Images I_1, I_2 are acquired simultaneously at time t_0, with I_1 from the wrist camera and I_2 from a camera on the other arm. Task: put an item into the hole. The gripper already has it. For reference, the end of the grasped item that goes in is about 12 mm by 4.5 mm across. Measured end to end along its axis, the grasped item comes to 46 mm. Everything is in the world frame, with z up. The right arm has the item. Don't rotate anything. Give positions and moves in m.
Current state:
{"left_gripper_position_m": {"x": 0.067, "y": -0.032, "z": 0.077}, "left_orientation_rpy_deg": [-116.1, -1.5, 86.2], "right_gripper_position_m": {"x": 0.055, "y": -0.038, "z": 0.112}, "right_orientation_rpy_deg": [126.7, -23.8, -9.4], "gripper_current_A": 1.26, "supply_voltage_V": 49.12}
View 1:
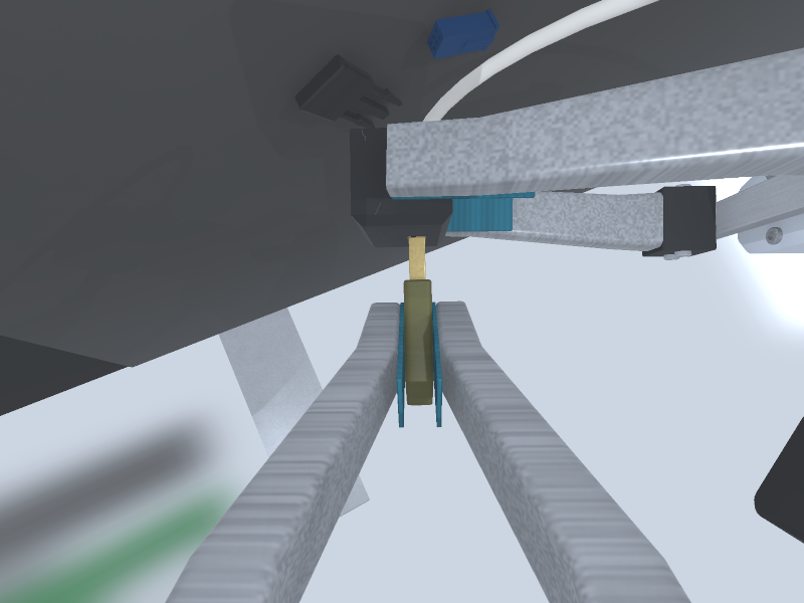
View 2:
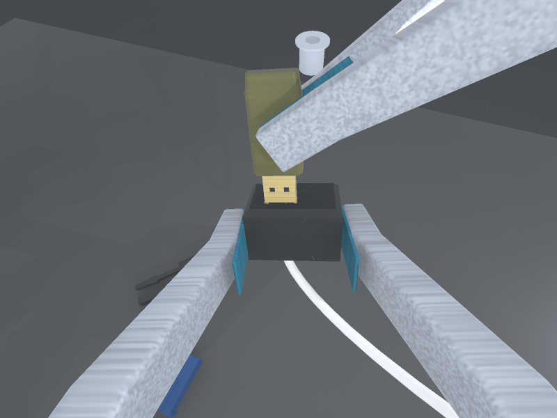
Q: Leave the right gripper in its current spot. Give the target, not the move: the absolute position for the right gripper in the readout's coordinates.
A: {"x": 0.055, "y": -0.038, "z": 0.112}
